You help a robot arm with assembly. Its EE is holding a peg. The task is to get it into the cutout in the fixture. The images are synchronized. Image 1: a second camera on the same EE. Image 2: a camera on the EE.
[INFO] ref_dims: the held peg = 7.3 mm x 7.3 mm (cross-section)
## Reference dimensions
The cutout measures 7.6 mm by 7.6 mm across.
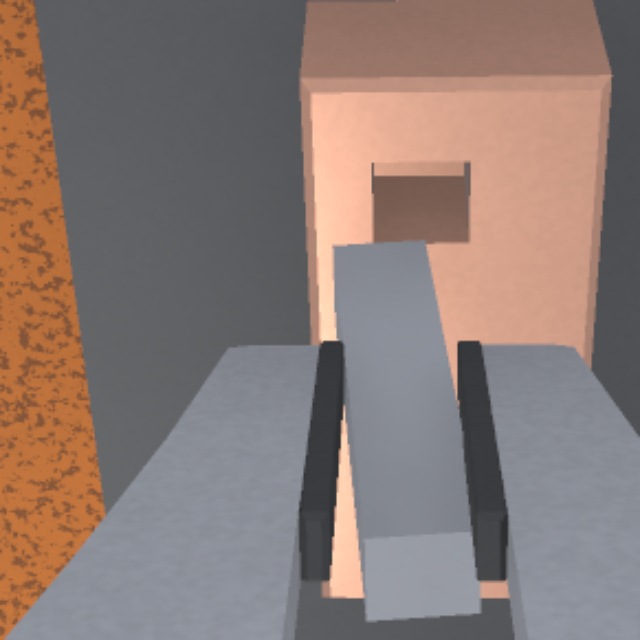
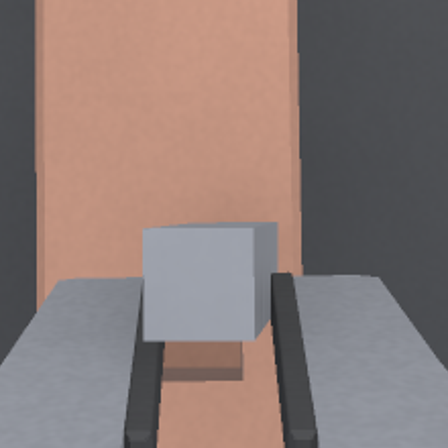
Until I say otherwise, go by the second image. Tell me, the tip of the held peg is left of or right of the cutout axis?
Right
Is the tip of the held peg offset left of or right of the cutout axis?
Right
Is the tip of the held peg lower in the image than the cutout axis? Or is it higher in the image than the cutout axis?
Higher
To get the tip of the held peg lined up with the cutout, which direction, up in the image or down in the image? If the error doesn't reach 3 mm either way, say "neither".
Down
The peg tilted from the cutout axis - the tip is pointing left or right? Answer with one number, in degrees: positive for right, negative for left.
5
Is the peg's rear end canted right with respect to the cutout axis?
No
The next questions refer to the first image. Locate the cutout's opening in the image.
(421, 203)
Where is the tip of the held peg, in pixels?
(379, 280)
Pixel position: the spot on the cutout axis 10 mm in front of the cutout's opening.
(423, 278)
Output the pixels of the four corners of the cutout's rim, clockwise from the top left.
(371, 162), (470, 161), (469, 243), (373, 243)
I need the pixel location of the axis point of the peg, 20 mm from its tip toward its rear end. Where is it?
(405, 452)
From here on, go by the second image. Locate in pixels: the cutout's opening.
(198, 337)
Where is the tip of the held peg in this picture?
(236, 264)
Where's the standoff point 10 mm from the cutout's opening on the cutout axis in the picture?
(197, 349)
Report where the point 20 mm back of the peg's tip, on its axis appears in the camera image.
(214, 275)
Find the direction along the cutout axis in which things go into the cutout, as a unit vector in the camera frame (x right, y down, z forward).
[0.04, 0.08, 1.00]
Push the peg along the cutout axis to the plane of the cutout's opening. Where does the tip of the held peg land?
(235, 263)
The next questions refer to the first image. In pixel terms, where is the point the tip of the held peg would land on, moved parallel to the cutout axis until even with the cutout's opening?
(379, 269)
